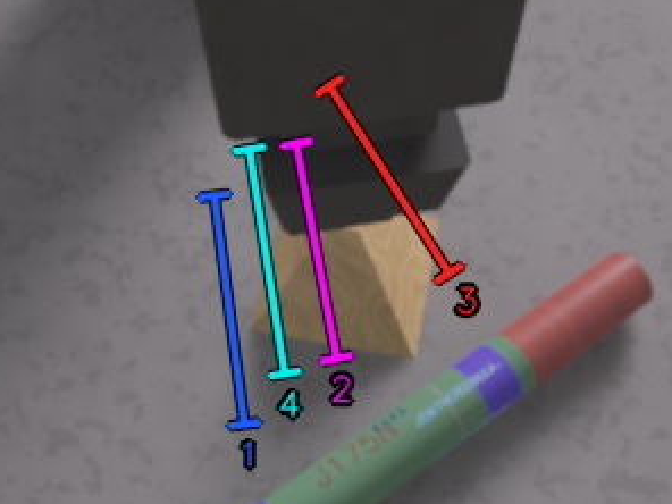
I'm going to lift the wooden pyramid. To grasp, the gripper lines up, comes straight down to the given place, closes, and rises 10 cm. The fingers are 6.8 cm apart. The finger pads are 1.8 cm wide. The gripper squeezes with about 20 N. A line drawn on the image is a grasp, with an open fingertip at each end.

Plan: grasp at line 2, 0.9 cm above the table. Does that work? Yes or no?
No
